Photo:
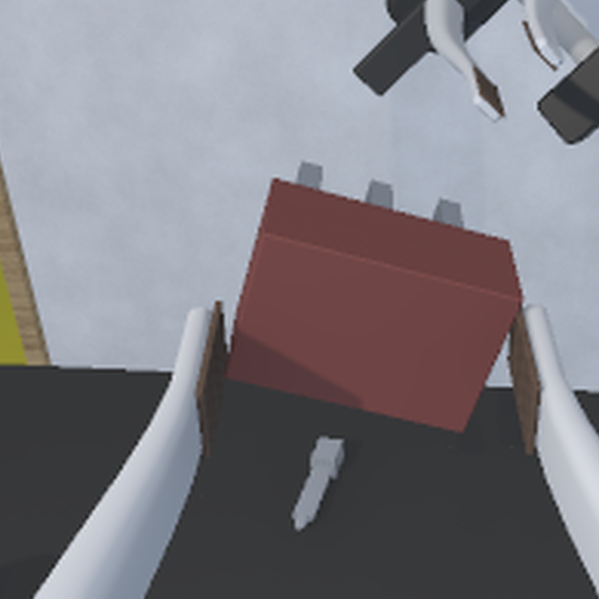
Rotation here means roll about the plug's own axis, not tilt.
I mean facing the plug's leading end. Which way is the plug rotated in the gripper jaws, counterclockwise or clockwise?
counterclockwise
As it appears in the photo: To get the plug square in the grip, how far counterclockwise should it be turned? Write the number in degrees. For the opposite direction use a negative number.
17
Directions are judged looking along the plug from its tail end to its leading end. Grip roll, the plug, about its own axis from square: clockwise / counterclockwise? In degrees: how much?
clockwise, 17°
